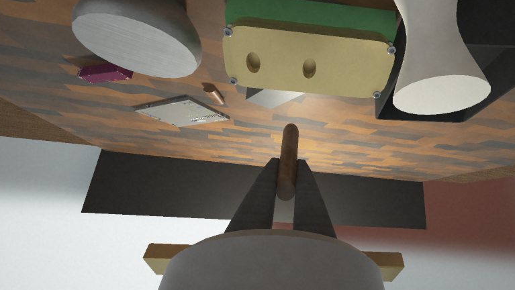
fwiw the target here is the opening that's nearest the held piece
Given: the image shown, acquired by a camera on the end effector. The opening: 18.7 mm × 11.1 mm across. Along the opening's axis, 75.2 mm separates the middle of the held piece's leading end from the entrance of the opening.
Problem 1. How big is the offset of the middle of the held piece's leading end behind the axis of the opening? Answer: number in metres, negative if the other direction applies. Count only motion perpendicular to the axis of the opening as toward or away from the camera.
0.0010
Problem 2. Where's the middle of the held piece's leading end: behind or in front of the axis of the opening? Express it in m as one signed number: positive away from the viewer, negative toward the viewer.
0.0010
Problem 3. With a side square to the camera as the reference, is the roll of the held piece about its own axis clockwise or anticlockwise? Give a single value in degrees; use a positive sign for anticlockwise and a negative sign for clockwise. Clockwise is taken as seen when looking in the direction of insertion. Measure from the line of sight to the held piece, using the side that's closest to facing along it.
1.2
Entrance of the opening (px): [309, 68]
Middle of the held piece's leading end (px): [290, 133]
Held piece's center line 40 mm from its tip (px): [285, 190]
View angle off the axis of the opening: 30.5°
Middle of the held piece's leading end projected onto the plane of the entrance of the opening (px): [296, 68]
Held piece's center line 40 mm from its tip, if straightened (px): [285, 190]
